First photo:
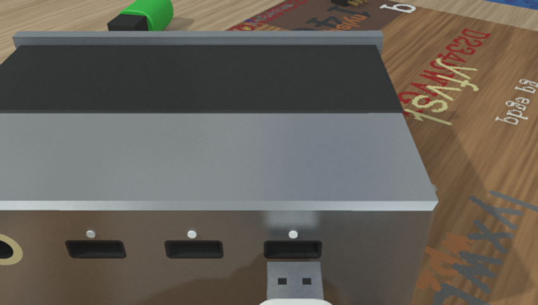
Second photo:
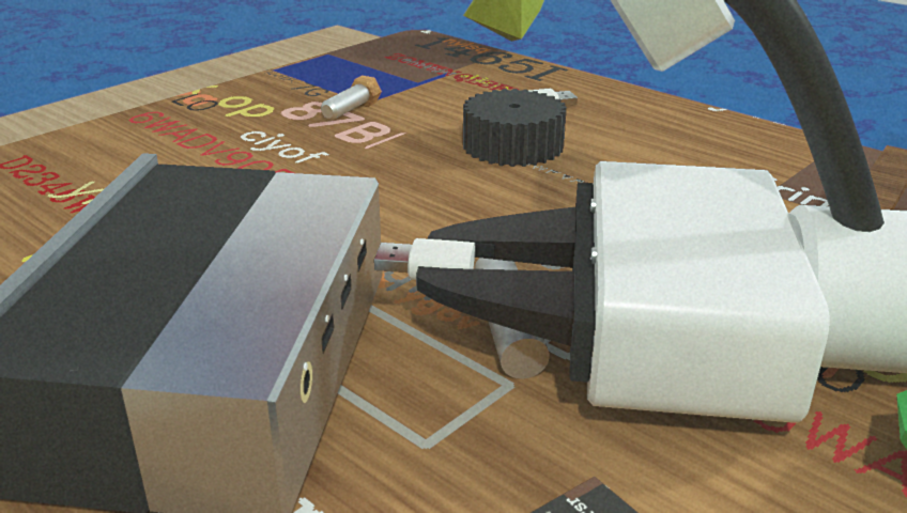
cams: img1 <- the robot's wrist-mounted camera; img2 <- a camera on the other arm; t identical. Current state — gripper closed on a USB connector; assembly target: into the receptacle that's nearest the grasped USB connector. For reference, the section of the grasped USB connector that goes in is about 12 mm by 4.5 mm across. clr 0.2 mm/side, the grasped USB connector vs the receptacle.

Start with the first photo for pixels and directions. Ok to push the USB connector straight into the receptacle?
Yes. It's lined up and straight, so slide it straight in.
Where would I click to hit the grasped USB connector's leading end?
(293, 267)
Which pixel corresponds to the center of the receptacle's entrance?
(292, 249)
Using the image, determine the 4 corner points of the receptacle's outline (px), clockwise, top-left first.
(266, 242), (319, 242), (318, 256), (266, 256)
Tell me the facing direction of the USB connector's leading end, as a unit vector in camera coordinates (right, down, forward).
[0.01, -0.59, 0.80]
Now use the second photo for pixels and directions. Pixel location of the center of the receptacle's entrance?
(362, 255)
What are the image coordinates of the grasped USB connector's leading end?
(377, 256)
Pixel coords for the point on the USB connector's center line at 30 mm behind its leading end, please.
(464, 262)
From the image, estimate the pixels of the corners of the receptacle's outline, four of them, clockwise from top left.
(365, 240), (366, 252), (358, 270), (357, 258)
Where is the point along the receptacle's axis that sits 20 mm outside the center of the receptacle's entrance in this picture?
(419, 259)
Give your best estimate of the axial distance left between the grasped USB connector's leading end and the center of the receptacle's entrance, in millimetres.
5 mm
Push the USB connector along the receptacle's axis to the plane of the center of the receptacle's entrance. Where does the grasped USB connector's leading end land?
(361, 255)
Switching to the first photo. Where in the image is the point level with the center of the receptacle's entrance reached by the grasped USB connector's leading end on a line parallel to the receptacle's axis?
(292, 249)
